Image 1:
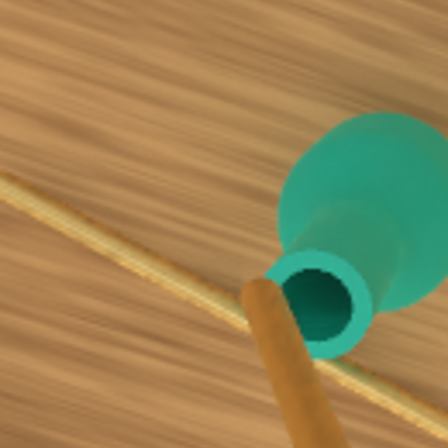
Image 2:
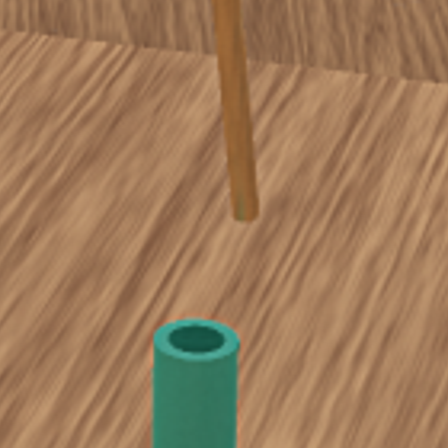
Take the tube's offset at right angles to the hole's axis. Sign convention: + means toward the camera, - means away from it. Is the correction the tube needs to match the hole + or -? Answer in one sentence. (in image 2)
The correction is +.
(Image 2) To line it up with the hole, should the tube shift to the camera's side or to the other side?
the camera's side
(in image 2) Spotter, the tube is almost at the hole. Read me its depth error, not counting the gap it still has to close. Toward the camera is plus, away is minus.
-1.8 mm
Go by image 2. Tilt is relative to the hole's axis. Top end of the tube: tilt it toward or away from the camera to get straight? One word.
away
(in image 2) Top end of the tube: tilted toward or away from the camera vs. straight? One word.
toward
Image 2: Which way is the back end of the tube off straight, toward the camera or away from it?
Toward the camera, by 21.1°.
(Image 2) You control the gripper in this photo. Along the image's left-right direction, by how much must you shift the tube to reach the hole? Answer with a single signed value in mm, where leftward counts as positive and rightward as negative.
+7.8 mm
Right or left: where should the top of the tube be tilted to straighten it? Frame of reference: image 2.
right
